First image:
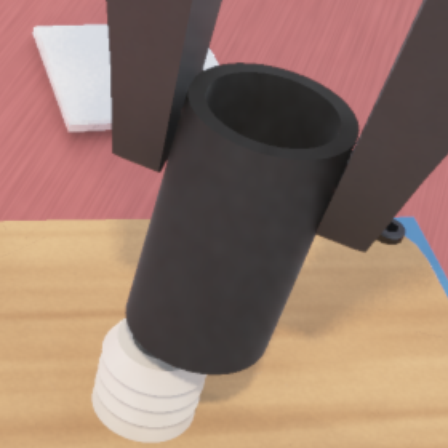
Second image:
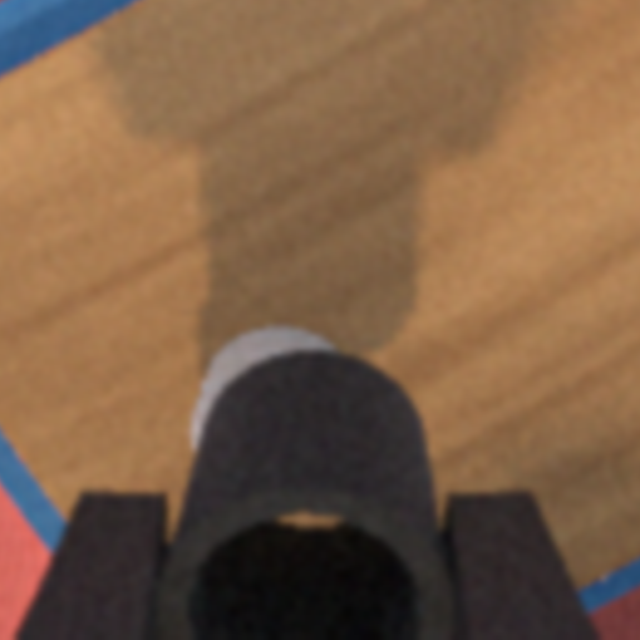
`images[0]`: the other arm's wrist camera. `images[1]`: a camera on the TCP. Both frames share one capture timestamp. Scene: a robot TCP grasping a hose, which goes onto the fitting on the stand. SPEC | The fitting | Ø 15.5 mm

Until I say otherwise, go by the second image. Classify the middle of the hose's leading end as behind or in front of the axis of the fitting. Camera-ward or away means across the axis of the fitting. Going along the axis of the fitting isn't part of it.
in front
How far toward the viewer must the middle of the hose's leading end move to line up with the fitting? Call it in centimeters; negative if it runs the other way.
-0.23
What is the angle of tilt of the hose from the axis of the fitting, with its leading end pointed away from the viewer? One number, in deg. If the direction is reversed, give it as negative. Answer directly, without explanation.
4
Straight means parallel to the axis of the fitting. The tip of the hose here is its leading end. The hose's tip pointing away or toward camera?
away
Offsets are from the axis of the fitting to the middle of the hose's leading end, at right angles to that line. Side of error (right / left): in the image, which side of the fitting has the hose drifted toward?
Right
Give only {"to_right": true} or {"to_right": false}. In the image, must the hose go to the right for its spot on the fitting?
{"to_right": false}
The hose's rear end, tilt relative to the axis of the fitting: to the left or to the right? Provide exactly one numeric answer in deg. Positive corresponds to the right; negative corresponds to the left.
1
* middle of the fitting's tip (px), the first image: (160,339)
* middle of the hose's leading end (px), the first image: (196,324)
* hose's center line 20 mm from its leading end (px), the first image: (238,206)
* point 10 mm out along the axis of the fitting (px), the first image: (174,286)
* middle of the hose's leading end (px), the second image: (313,448)
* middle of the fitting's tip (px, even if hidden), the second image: (271,449)
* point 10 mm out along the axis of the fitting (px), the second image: (262,495)
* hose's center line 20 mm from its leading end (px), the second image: (308,536)
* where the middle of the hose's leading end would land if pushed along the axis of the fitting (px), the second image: (315,434)
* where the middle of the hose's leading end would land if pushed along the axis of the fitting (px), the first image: (191,341)
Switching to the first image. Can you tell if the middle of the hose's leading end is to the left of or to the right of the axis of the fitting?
right
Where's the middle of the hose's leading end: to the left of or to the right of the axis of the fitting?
right
